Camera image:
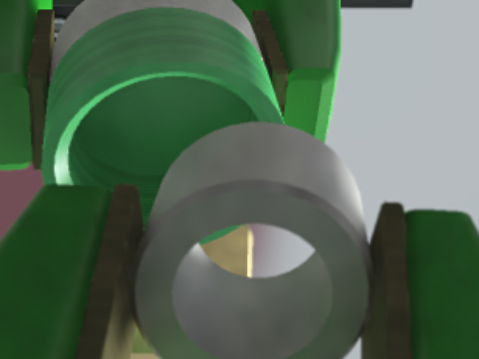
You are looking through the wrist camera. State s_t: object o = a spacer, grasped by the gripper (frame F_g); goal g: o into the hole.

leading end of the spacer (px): (259,218)
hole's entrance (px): (169,163)
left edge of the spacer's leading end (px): (156,232)
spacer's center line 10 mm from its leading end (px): (255,264)
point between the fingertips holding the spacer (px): (258,230)
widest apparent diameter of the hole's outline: 200 px
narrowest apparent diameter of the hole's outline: 151 px
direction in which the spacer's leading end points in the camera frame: [-0.06, -0.26, 0.96]
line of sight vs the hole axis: 39°
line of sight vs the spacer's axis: 28°
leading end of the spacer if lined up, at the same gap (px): (177,229)
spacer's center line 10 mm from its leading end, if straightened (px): (275,282)
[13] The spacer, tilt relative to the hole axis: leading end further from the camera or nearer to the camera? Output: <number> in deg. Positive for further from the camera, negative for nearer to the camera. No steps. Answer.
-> +17
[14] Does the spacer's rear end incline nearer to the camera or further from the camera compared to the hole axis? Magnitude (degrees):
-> 17° nearer
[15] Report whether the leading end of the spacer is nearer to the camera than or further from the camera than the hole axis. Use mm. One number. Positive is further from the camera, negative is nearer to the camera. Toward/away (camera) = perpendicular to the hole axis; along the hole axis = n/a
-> +1.2
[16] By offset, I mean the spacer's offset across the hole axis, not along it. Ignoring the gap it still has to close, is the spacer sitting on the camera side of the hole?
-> No
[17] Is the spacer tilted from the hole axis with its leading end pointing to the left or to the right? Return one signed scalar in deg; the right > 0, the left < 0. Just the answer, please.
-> +10
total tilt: 19°
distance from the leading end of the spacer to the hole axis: 9.6 mm
